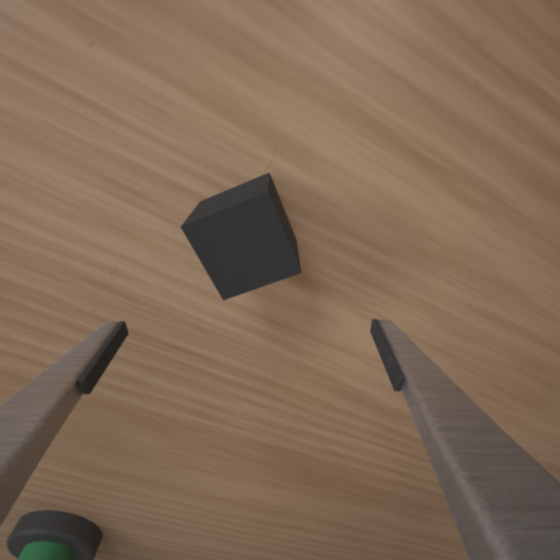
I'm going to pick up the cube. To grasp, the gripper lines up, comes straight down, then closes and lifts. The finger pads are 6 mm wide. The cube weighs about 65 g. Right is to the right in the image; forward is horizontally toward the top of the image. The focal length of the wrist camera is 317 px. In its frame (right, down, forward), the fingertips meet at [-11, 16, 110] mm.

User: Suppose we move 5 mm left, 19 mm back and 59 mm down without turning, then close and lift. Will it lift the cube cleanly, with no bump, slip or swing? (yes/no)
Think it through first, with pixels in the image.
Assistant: Open fingertips: [172, 286] and [328, 285]
Their height above the table: 28 mm
Way in: clear.
The fingers overlap it by 14 mm from their tips.
They meet a corner or a slope.
That's too steep for friction to hold.
Answer: no

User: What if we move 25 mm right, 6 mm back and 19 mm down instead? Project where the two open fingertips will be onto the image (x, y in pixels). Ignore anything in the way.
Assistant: [210, 309] and [416, 308]
